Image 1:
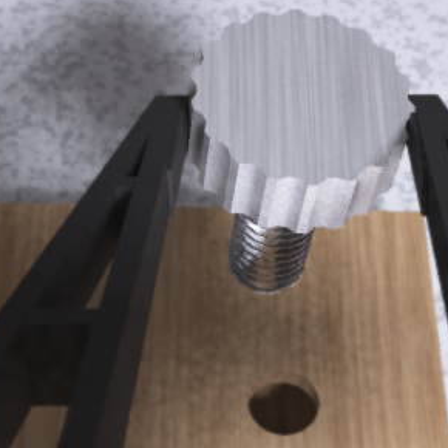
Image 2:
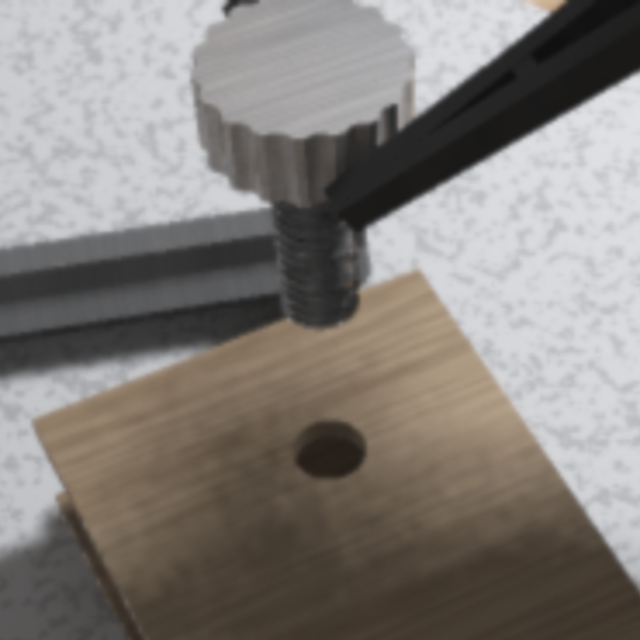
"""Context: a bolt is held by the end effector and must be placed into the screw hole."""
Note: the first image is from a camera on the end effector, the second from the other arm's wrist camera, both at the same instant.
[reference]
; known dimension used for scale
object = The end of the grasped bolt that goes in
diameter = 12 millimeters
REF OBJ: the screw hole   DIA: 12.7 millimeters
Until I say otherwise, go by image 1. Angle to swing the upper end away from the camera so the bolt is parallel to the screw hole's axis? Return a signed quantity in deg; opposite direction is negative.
1
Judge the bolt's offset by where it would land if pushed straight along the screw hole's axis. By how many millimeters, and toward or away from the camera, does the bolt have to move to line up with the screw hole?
1 mm toward the camera.
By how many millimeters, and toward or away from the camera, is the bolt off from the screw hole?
1 mm away from the camera.
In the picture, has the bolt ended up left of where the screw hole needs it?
Yes
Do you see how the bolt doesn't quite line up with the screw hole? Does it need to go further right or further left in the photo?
It needs to go further right.
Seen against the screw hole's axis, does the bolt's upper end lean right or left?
right
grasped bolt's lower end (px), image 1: (265, 262)
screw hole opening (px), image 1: (283, 402)
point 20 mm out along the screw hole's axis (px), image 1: (293, 344)
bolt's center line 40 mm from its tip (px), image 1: (303, 94)
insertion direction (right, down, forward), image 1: [-0.10, 0.62, 0.77]
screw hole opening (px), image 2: (329, 449)
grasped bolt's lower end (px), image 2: (320, 302)
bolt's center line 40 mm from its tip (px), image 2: (303, 65)
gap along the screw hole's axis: 41 mm
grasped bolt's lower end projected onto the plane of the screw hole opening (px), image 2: (335, 478)
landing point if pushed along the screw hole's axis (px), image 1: (250, 392)
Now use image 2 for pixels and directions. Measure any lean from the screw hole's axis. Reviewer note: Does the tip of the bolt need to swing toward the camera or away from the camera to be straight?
The tip needs to swing 3° away from the camera.
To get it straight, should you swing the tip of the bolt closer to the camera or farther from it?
farther
